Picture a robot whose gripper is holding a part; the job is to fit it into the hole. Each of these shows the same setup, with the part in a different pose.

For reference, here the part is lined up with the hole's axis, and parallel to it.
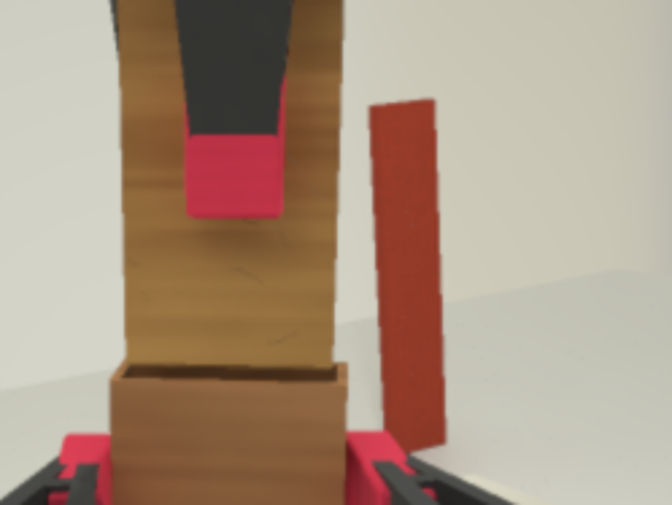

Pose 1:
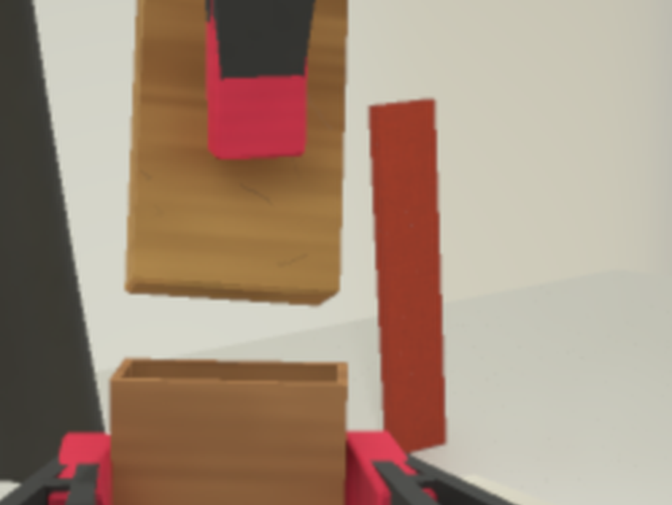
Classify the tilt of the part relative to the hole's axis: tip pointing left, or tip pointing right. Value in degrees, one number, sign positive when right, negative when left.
-2

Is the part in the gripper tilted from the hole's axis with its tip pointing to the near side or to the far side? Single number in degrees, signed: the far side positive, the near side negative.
-21

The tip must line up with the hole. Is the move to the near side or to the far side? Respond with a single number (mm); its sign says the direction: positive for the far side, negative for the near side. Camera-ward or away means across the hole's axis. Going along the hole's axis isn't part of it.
0
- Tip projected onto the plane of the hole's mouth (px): (230, 370)
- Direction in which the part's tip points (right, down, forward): [-0.04, 1.00, -0.07]
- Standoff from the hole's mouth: 11 mm

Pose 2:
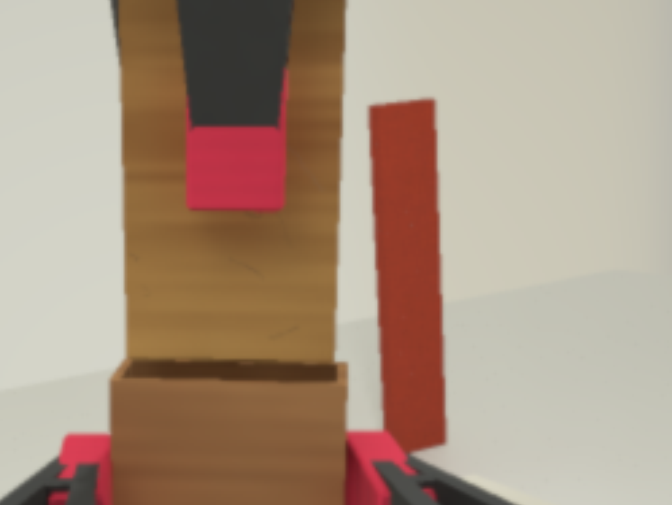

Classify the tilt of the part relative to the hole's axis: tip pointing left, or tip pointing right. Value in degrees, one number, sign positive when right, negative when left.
0

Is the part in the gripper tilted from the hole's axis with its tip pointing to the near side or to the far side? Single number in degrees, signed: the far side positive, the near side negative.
0

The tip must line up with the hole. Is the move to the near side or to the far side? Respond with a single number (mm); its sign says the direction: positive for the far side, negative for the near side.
0
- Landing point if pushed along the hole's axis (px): (232, 371)
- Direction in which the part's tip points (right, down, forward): [0.01, 0.95, 0.30]
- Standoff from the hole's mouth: 2 mm

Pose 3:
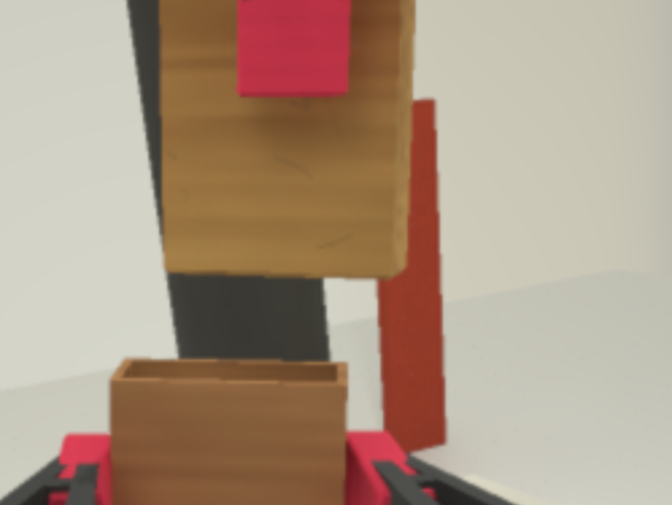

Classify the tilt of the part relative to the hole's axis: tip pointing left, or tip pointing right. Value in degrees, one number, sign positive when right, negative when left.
0

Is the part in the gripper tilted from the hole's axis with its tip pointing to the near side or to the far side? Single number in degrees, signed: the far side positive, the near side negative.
-2

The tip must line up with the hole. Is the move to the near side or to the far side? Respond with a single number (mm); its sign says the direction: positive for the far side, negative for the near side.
16
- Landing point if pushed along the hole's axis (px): (281, 400)
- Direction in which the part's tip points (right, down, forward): [0.01, 0.96, 0.26]
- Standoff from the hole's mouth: 17 mm

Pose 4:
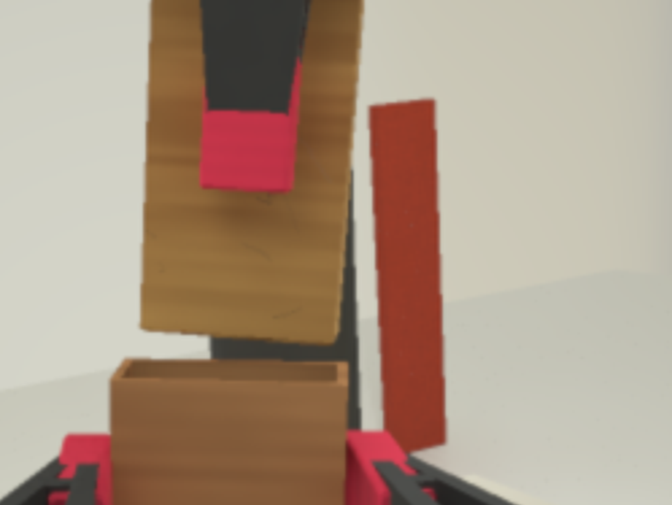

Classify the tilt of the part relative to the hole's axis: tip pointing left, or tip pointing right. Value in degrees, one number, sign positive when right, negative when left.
-3

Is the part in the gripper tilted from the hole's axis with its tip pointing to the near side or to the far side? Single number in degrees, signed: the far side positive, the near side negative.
-1

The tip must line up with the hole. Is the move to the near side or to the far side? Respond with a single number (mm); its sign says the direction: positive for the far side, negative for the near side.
-12
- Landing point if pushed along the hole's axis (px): (239, 352)
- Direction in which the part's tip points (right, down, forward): [-0.04, 0.96, 0.28]
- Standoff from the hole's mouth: 3 mm
